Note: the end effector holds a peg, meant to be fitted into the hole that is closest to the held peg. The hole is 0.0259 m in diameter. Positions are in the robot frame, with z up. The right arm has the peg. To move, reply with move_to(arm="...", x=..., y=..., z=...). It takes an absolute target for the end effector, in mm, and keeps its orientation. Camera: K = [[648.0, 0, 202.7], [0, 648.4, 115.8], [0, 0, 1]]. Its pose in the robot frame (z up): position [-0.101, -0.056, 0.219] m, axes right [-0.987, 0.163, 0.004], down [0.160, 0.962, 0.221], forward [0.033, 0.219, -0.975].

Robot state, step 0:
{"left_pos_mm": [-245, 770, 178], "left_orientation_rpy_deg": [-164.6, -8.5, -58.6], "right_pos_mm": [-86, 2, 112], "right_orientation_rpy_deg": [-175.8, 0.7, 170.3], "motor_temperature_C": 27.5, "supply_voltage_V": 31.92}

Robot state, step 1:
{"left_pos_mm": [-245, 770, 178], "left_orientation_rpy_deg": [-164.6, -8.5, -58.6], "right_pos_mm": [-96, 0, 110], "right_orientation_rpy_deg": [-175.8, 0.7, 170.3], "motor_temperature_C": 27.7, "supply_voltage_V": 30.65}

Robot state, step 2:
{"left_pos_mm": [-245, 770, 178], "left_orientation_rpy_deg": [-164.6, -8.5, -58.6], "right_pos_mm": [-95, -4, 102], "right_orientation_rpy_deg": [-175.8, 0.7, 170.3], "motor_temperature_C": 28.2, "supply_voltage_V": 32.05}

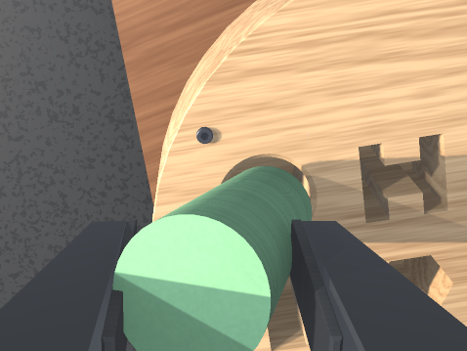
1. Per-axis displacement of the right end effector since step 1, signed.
[1, -4, -8]
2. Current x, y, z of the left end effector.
[-245, 770, 178]
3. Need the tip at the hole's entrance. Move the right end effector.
move_to(arm="right", x=-96, y=-2, z=89)
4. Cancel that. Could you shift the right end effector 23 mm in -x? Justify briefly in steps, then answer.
Now at [-95, -4, 102]
Move by [-23, 0, 0]
x: -95 - 23 = -118
y: -4 + 0 = -4
z: 102 + 0 = 102
Final answer: move_to(arm="right", x=-118, y=-4, z=102)
